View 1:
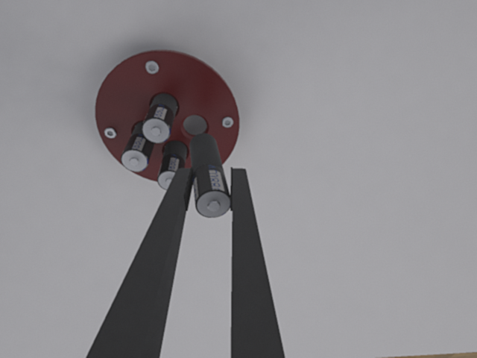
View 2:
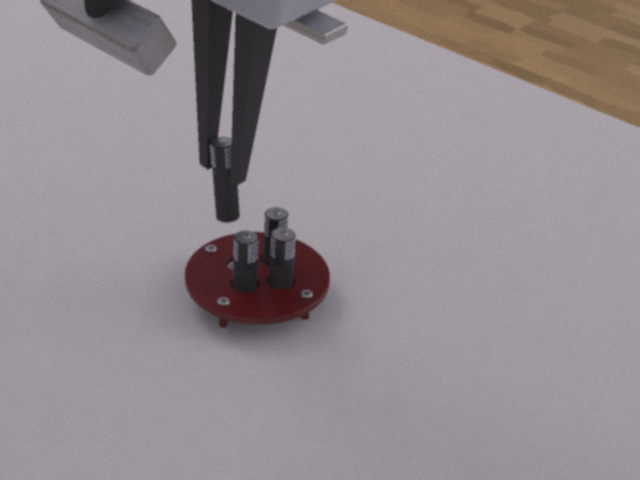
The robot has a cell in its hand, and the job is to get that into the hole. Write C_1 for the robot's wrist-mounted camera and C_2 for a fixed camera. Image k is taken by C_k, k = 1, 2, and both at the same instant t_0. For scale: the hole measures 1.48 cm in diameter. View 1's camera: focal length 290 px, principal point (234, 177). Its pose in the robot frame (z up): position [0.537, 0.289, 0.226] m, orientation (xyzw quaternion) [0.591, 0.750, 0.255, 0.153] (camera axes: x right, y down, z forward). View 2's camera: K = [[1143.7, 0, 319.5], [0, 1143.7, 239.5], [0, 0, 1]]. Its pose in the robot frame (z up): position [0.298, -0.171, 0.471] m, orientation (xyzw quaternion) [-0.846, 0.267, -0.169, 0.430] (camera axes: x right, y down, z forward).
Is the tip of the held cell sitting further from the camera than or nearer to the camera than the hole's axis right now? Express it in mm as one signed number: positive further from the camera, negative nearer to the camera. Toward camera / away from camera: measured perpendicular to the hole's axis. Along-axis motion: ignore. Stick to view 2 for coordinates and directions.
+1
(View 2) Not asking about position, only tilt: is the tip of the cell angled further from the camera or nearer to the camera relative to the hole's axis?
nearer
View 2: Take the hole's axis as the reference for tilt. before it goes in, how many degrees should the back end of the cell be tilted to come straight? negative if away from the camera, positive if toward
+4°
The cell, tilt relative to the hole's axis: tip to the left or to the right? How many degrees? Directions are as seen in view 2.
4° right
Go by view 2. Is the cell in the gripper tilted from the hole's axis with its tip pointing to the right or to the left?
right
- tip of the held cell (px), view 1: (203, 145)
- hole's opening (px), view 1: (194, 127)
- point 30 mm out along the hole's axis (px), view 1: (192, 150)
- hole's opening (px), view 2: (239, 261)
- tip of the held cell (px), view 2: (228, 217)
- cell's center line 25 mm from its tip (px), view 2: (225, 180)
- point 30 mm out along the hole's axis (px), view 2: (240, 221)
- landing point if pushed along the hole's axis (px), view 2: (227, 260)
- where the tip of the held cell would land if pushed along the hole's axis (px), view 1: (203, 120)
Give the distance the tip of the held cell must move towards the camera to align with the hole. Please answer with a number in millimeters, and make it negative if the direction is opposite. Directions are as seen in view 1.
-5
